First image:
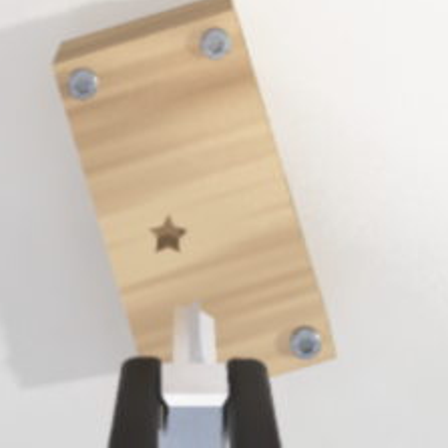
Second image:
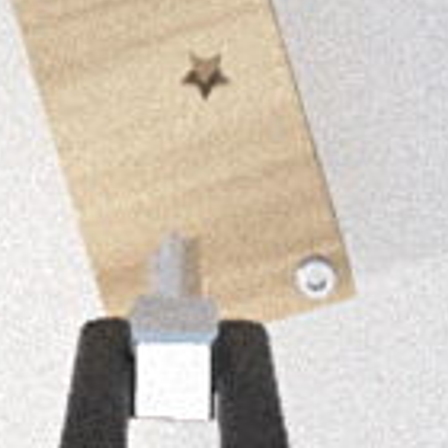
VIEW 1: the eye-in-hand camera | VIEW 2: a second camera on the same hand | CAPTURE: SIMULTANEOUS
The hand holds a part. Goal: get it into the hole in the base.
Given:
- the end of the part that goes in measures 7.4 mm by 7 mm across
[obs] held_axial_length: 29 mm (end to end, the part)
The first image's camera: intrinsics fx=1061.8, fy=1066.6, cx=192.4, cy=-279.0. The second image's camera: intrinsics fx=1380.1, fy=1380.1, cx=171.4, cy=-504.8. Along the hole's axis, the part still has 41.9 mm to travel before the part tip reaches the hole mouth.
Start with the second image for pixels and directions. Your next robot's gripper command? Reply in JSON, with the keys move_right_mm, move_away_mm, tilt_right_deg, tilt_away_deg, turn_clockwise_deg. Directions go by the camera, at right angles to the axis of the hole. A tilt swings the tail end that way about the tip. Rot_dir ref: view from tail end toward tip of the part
{"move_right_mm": 5.2, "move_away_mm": -6.0, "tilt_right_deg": 1, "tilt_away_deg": 2, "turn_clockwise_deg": -18}

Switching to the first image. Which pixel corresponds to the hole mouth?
(167, 236)

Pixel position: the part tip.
(191, 317)

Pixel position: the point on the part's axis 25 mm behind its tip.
(194, 415)

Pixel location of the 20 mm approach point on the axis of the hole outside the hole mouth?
(165, 286)

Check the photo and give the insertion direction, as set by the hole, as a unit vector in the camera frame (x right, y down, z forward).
[0.00, 0.00, 1.00]

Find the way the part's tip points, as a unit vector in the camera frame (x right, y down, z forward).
[-0.02, -0.03, 1.00]

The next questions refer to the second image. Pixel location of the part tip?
(176, 252)

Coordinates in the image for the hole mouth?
(205, 75)

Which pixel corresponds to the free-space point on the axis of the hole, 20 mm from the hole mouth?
(209, 131)

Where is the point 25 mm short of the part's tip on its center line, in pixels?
(173, 362)

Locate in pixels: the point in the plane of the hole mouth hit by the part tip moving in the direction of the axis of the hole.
(175, 112)

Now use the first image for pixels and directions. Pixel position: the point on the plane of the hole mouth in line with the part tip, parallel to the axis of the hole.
(191, 207)
